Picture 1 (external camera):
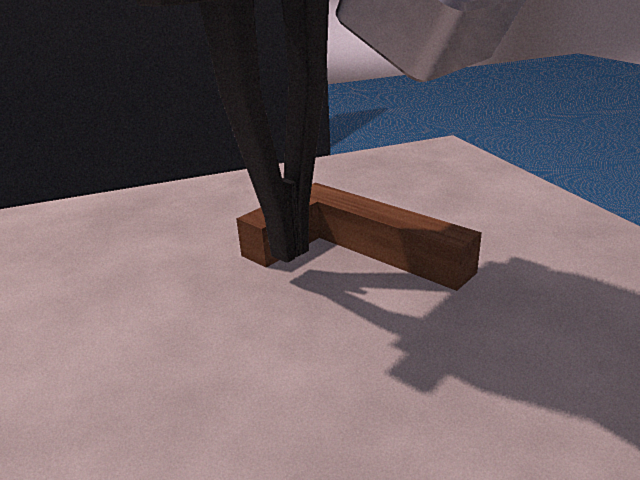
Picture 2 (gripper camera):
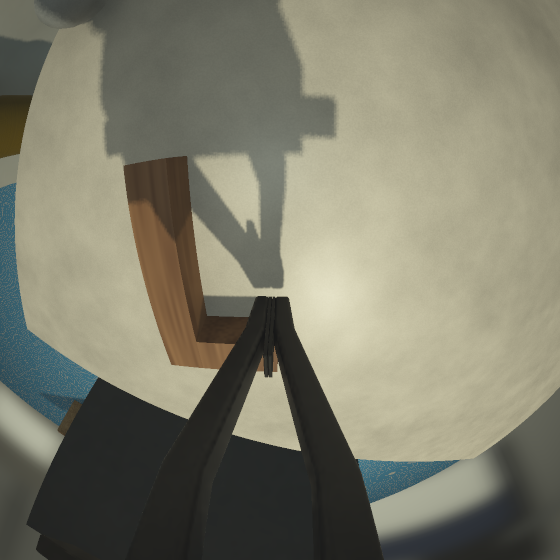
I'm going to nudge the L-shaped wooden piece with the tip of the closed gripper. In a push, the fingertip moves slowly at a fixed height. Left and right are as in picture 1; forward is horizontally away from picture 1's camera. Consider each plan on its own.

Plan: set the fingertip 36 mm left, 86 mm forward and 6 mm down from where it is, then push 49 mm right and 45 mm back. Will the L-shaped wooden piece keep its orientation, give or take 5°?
Yes

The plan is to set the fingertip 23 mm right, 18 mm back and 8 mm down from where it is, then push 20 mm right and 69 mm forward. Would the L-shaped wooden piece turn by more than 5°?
Yes

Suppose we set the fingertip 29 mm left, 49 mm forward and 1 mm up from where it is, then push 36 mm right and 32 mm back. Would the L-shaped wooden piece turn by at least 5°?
Yes

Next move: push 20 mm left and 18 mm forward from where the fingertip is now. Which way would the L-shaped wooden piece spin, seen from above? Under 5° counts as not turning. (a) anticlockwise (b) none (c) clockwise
c

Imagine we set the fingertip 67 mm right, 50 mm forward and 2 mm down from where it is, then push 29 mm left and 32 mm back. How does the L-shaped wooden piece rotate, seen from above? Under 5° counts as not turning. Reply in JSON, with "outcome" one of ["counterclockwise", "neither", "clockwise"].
{"outcome": "clockwise"}

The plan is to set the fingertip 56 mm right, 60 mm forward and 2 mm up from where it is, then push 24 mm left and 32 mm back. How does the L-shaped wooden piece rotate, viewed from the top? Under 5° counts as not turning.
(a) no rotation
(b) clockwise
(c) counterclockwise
a

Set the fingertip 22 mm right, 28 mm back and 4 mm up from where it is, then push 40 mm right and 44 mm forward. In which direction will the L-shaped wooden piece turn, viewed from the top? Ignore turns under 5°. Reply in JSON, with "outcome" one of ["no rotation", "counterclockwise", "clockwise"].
{"outcome": "counterclockwise"}

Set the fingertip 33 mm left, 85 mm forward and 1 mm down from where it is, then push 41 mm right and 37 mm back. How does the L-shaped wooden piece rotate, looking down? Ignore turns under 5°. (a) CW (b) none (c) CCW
b

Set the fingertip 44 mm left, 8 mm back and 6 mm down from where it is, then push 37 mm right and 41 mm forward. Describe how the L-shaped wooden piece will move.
It slides, and turns clockwise by about 15° (seen from above).

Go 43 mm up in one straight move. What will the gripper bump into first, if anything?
Nothing
